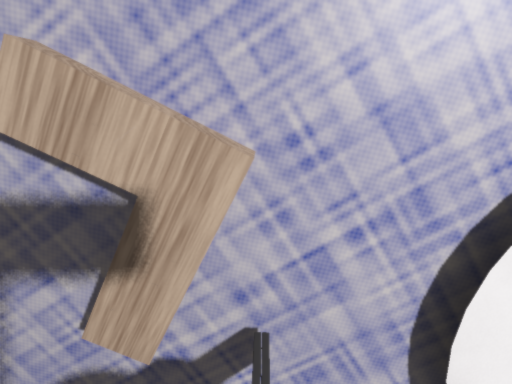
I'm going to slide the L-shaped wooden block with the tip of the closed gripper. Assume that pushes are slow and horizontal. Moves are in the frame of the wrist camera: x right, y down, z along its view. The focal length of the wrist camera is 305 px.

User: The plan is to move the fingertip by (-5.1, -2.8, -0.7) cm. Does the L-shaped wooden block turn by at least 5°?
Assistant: Yes

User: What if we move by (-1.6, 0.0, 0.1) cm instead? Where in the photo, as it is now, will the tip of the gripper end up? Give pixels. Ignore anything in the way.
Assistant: (223, 347)

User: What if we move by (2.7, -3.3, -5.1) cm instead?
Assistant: (369, 320)
